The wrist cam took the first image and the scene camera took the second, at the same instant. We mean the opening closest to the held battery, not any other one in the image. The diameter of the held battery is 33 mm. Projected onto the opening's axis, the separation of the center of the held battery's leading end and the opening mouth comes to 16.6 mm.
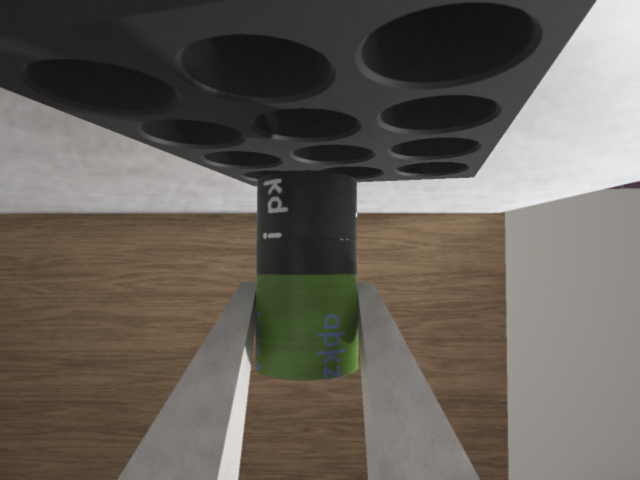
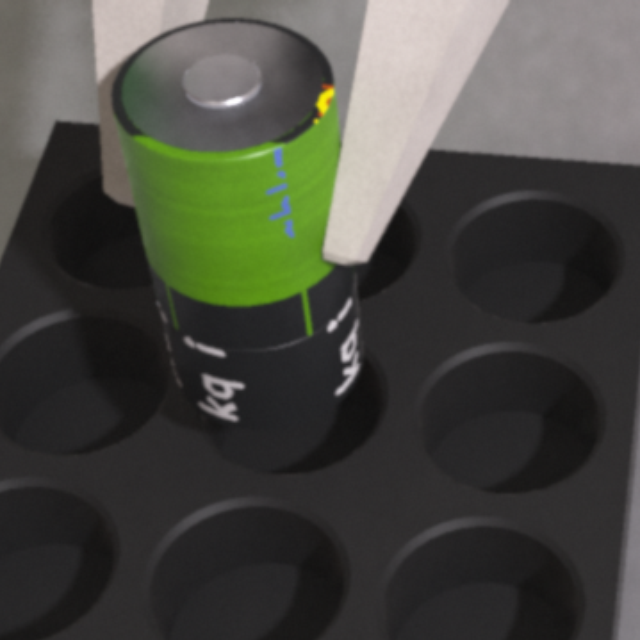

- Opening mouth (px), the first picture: (306, 127)
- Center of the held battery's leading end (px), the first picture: (307, 181)
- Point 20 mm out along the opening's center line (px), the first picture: (306, 189)
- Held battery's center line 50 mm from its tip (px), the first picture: (306, 333)
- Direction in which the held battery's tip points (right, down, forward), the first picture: [0.00, -1.00, 0.07]
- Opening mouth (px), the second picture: (291, 398)
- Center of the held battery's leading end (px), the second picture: (269, 360)
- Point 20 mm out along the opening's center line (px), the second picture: (278, 327)
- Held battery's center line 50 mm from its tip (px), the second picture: (232, 141)
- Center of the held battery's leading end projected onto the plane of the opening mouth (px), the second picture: (281, 418)
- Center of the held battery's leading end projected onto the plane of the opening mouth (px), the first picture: (307, 131)

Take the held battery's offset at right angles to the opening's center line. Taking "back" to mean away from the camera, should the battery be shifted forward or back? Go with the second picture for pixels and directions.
back

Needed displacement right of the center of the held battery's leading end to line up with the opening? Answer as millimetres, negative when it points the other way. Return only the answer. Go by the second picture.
2.6

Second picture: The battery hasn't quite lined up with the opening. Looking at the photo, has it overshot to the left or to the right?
It has overshot to the left.

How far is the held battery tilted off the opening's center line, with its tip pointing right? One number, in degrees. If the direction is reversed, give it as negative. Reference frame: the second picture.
-1.3

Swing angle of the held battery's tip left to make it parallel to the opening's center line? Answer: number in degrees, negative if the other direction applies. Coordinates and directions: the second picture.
-1.3

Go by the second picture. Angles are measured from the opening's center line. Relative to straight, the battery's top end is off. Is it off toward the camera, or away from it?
away

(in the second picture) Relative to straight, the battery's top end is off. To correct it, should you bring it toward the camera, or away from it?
toward
